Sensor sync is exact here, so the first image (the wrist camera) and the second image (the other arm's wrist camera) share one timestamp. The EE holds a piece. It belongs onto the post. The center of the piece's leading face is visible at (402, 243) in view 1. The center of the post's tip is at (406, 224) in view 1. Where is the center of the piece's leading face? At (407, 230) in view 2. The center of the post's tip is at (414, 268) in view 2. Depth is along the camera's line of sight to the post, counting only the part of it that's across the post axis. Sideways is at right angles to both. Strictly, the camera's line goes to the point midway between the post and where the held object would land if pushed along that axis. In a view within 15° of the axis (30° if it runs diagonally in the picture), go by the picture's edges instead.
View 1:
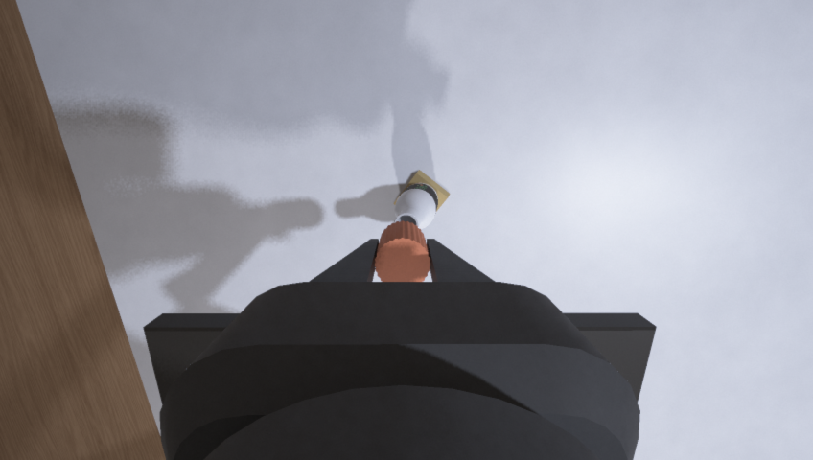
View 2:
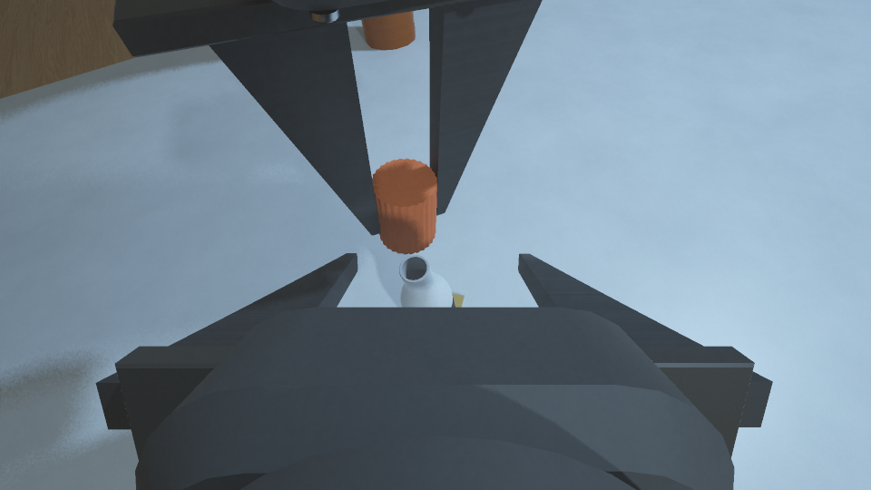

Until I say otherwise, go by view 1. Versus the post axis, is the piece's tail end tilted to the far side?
no

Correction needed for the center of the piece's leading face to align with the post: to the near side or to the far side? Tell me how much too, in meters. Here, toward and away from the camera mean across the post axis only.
far side, 0.0016 m

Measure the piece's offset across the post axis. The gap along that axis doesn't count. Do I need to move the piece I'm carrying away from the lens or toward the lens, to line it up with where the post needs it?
I need to move it away from the lens.

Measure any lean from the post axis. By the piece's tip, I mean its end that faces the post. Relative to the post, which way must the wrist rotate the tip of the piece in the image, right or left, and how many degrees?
Right, 8 degrees

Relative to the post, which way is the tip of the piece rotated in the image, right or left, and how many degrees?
Left, 8 degrees
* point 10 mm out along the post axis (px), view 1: (403, 230)
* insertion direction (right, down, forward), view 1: [0.16, -0.30, 0.94]
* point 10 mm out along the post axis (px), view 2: (410, 258)
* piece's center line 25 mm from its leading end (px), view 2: (404, 187)
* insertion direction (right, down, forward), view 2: [0.11, 0.48, 0.87]
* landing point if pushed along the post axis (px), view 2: (420, 265)
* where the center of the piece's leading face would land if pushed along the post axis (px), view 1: (411, 224)
